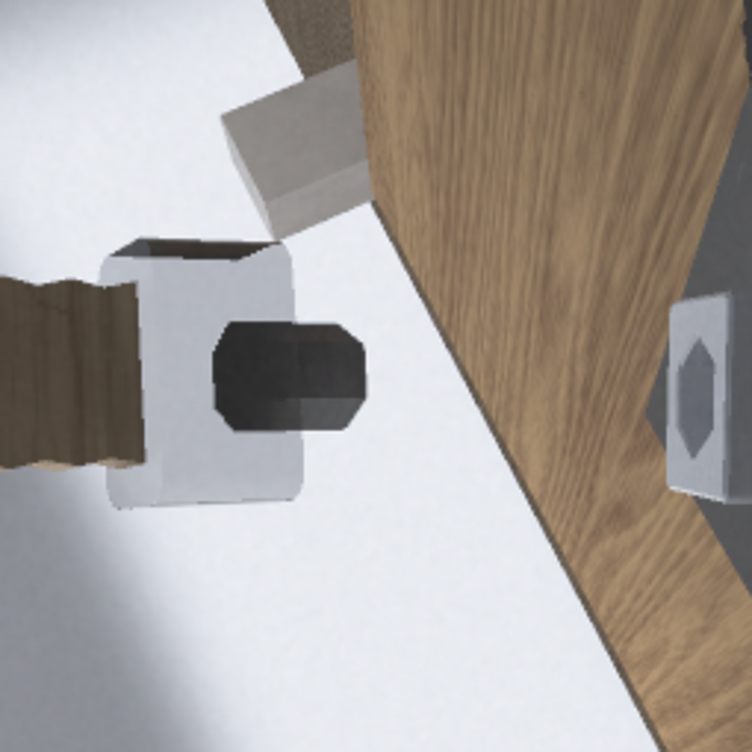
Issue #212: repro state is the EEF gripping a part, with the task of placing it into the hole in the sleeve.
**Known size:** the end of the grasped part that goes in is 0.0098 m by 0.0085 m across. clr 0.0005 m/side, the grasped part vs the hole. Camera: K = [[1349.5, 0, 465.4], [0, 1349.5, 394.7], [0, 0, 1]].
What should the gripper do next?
Swing the part's tail end 25° to the far side, pivoting on its tip. Turn it 7° clockwise, as seen from its tail end. Shift the part 1.0 mm toward the bottom of the picture and 8.4 mm to the near side. Then push it straight in.
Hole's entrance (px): (694, 395)
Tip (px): (344, 376)
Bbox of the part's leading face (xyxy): [322, 328, 367, 424]
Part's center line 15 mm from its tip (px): (190, 376)
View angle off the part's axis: 61°
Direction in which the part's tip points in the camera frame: [0.83, -0.01, 0.56]
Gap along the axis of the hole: 30.6 mm
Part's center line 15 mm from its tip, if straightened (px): (177, 372)
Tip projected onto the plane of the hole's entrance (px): (666, 384)
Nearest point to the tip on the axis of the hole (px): (351, 387)
